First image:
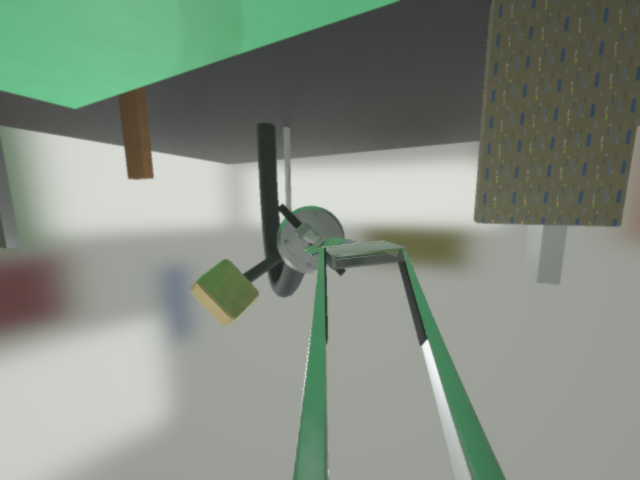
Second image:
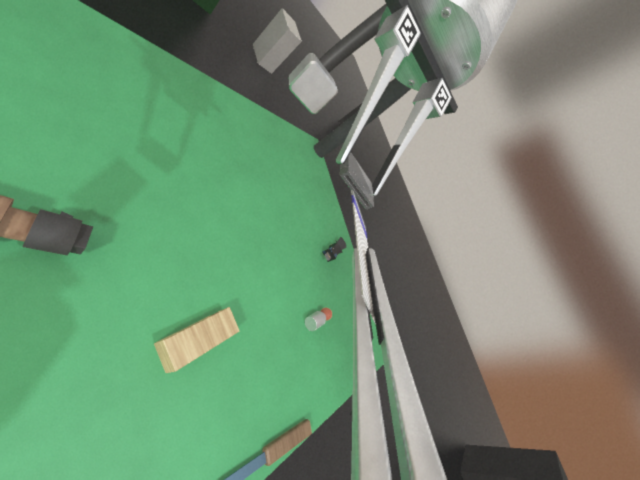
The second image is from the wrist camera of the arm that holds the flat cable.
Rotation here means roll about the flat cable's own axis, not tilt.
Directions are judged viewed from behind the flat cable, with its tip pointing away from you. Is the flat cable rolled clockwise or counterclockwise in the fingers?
counterclockwise
